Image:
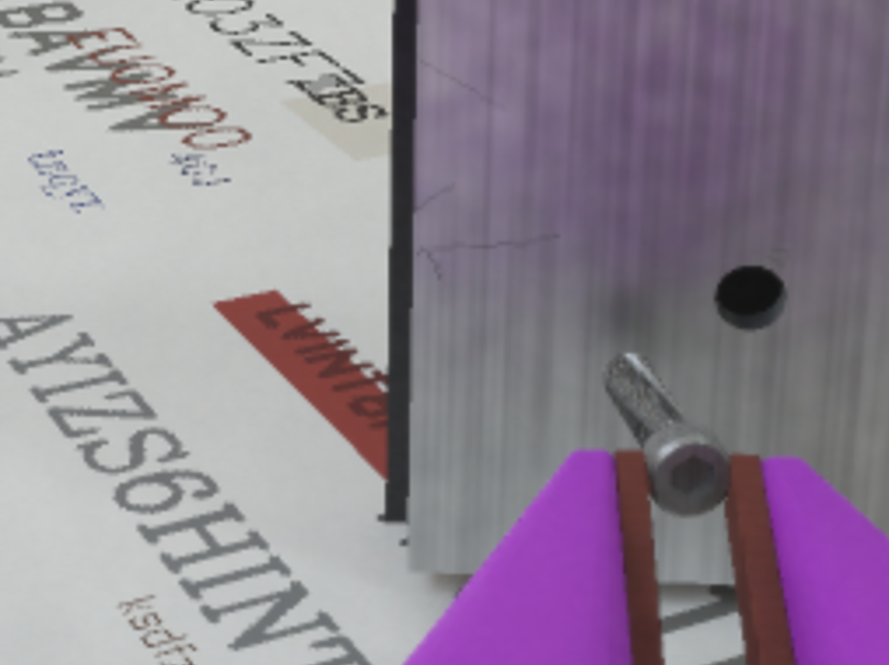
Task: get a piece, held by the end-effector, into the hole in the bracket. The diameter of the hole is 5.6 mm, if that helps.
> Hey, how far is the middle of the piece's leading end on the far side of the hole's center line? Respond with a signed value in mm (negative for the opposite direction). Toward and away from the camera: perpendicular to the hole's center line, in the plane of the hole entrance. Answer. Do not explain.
+3.5
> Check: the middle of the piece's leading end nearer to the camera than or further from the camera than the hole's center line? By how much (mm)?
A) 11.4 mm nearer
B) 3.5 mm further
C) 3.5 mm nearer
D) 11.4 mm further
B
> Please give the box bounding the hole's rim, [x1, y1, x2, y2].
[714, 265, 786, 330]
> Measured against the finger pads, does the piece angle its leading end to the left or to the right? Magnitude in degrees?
11° left
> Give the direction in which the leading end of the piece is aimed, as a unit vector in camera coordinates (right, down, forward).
[-0.15, -0.24, 0.96]
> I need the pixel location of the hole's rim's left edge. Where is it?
x=714, y=302
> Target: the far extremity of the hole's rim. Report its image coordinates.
x=754, y=330
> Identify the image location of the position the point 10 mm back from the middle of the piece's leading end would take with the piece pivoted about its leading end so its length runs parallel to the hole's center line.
x=631, y=439
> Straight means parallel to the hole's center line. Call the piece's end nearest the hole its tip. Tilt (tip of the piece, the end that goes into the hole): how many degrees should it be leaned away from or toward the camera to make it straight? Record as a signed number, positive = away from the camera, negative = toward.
-4°
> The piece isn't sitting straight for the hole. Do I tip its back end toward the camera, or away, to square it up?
Away
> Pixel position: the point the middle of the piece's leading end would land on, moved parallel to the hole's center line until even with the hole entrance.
x=625, y=354
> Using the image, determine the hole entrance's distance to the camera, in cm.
18.9 cm
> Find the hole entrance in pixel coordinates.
x=750, y=298
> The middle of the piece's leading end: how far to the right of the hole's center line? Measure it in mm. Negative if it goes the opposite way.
-10.3
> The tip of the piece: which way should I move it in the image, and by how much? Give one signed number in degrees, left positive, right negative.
-12°
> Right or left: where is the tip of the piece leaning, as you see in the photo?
left
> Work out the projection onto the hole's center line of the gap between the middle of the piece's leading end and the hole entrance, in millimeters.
3.4
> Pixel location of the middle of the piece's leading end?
x=626, y=375
